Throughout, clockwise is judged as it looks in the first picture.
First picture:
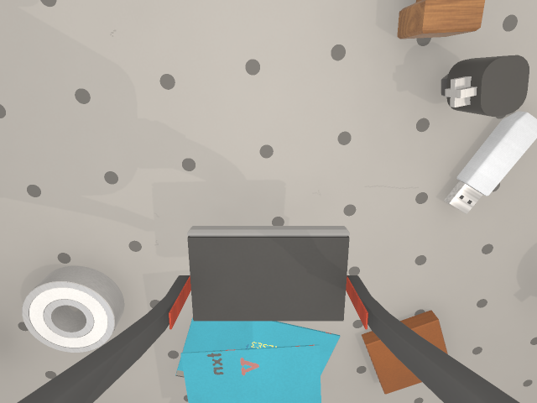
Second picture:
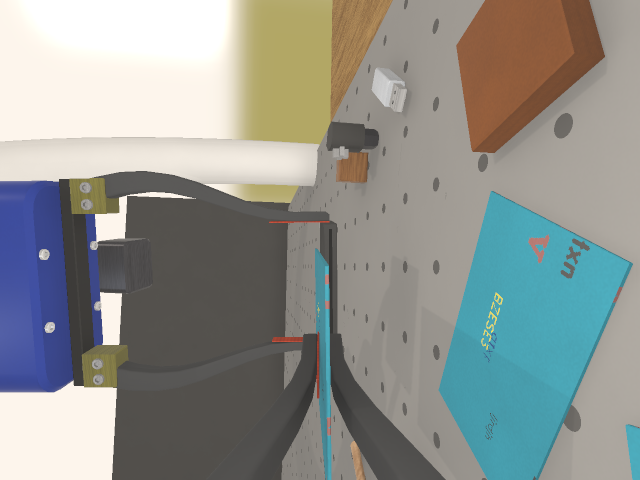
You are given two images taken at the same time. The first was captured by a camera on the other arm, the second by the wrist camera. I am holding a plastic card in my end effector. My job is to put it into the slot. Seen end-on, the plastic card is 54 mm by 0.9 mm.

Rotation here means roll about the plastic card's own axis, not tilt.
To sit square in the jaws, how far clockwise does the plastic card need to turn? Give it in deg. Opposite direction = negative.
0

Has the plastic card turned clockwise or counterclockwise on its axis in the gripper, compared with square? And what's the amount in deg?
0°
